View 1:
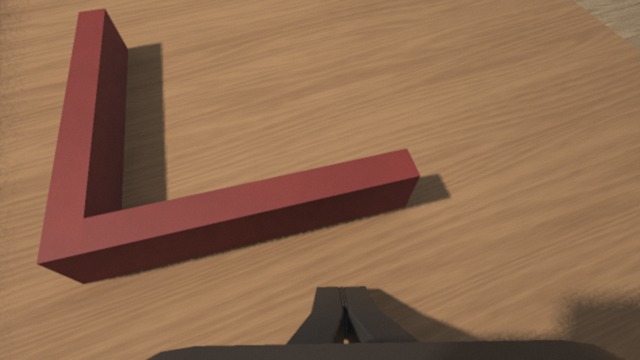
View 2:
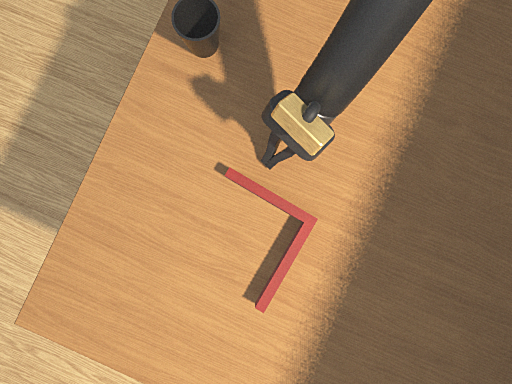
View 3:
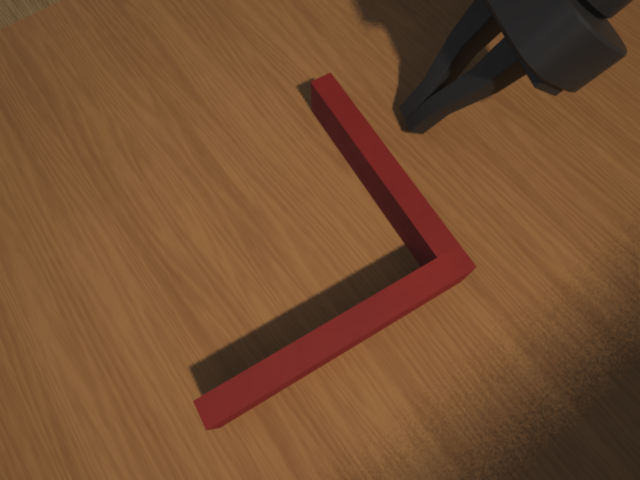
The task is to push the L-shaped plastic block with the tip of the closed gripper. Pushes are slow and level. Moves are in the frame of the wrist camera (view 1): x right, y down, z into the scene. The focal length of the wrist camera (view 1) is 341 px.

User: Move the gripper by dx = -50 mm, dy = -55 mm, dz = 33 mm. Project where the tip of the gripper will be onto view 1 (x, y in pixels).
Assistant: (238, 172)

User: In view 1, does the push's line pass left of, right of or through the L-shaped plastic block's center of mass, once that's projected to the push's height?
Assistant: Right of it

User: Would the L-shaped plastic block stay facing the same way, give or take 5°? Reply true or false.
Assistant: false

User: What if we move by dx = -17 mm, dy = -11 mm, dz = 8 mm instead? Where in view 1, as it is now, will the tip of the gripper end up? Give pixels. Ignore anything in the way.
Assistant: (301, 270)
